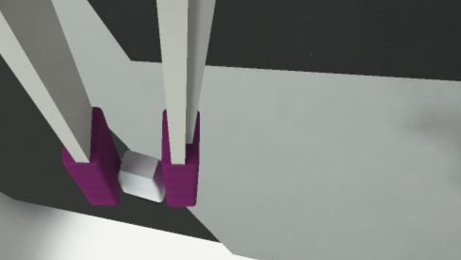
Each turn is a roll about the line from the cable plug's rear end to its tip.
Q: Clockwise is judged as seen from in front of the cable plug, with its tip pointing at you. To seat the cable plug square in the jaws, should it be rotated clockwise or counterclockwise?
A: Clockwise
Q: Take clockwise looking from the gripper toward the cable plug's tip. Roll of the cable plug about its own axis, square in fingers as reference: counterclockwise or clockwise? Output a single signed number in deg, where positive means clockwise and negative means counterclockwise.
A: 16
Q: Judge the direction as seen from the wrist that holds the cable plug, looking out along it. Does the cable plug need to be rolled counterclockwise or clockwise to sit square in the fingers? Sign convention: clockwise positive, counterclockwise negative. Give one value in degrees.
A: -16
